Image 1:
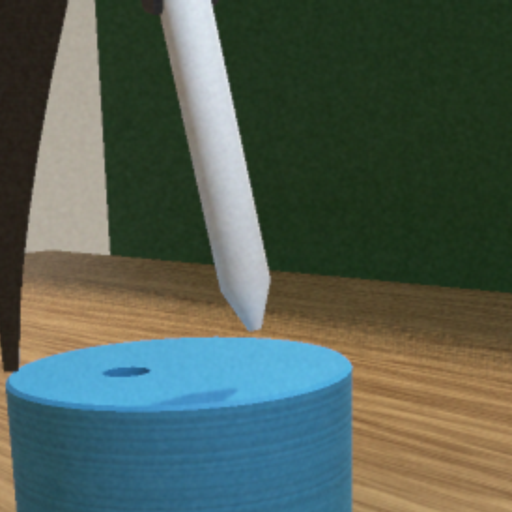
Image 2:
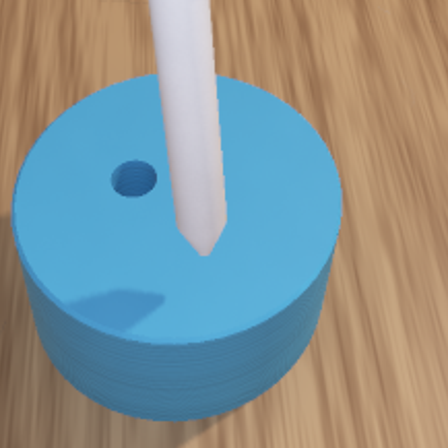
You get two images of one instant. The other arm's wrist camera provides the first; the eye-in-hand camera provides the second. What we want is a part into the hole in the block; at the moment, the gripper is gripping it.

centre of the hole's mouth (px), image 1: (126, 371)
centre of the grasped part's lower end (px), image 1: (255, 329)
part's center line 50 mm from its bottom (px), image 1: (210, 124)
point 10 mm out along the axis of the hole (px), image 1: (124, 334)
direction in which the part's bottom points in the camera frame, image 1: [0.23, 0.97, 0.12]
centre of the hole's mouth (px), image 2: (134, 178)
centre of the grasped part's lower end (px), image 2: (204, 251)
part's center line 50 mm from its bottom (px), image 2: (188, 91)
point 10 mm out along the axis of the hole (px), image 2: (132, 156)
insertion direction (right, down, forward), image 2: [-0.11, 0.70, 0.70]
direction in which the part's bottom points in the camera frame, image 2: [0.00, 0.83, 0.56]
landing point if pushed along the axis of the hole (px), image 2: (204, 277)
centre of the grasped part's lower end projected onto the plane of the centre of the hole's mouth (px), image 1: (256, 379)
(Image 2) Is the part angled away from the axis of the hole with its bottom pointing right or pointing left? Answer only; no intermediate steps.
right
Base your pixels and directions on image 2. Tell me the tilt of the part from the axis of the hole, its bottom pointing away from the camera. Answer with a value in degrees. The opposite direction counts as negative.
-12
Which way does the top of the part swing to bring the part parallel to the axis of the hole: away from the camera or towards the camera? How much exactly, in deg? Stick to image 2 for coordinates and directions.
towards, 12°
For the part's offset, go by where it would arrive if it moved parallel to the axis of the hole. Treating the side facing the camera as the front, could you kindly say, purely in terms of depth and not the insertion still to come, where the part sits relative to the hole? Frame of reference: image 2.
In front of it
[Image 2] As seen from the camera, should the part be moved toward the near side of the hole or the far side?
far
